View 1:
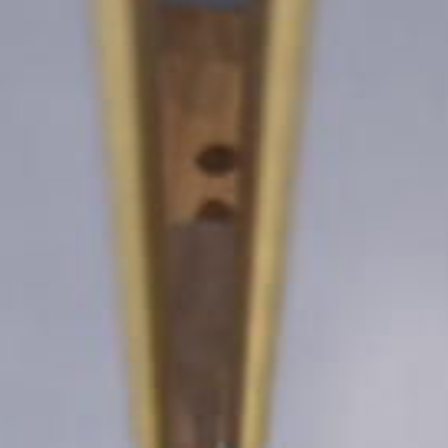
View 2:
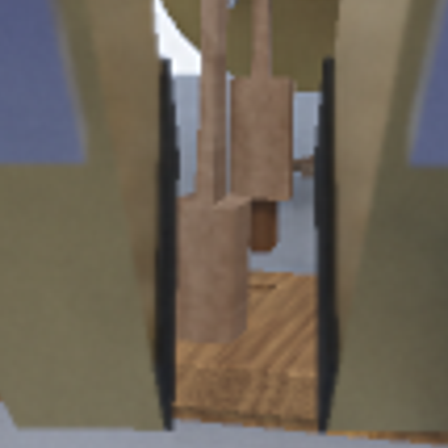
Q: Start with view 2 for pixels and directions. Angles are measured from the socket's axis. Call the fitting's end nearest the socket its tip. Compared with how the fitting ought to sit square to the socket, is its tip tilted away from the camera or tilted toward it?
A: Toward it
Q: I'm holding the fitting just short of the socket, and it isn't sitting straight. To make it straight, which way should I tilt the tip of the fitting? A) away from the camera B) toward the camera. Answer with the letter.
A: A
